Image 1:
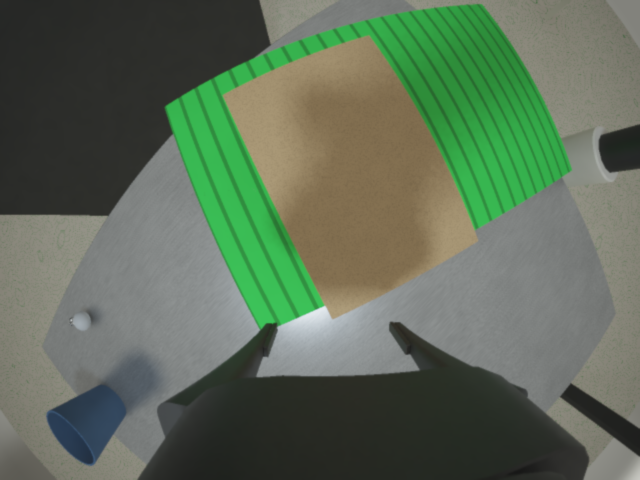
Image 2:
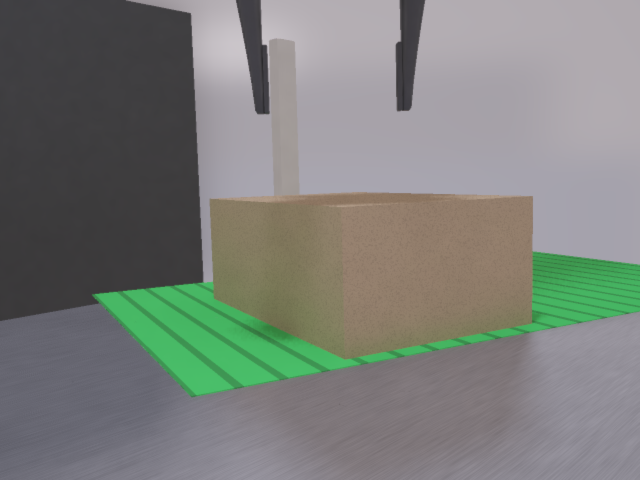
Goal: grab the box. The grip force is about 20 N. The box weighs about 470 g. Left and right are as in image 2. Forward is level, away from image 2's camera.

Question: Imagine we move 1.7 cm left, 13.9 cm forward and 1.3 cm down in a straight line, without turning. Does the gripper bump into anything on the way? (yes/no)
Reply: no
